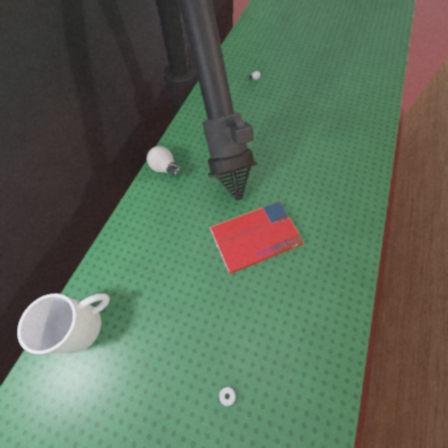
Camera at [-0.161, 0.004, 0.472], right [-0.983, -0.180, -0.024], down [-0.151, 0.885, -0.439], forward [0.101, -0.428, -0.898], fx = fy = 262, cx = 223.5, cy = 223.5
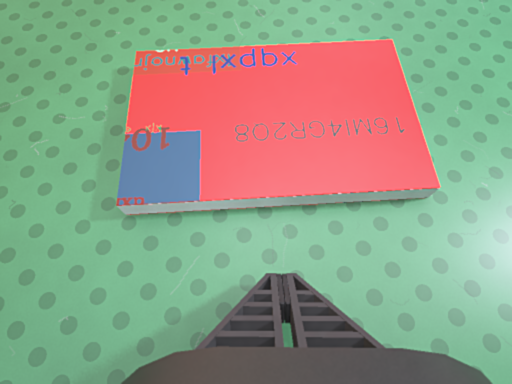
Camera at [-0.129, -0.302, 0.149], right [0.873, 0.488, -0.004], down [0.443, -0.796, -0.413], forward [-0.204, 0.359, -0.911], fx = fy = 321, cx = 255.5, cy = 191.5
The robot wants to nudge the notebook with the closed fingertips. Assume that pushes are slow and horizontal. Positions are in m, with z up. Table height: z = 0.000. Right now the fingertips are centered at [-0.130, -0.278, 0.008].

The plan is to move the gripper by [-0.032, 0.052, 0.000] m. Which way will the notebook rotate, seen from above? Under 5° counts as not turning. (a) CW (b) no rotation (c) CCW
b
